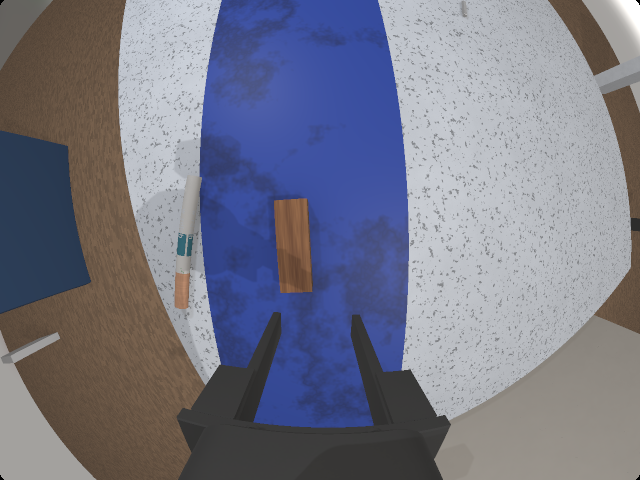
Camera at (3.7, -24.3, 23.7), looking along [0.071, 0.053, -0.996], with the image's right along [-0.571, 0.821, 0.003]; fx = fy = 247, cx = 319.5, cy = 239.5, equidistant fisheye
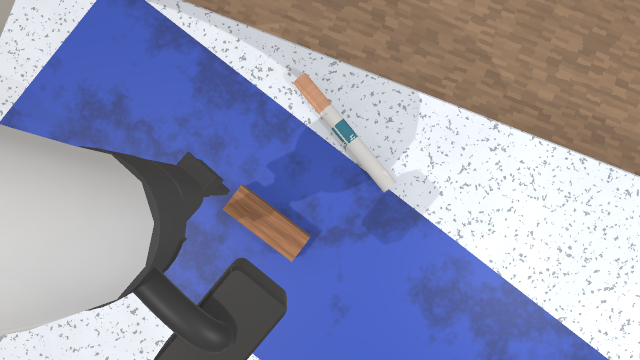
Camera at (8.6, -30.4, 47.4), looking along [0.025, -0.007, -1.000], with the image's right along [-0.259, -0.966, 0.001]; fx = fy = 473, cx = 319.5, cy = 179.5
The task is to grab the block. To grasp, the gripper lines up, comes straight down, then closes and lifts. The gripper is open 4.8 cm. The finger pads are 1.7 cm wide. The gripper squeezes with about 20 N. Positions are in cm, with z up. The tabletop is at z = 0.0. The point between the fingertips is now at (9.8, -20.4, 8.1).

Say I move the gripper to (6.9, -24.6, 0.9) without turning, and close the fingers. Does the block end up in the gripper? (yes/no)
yes
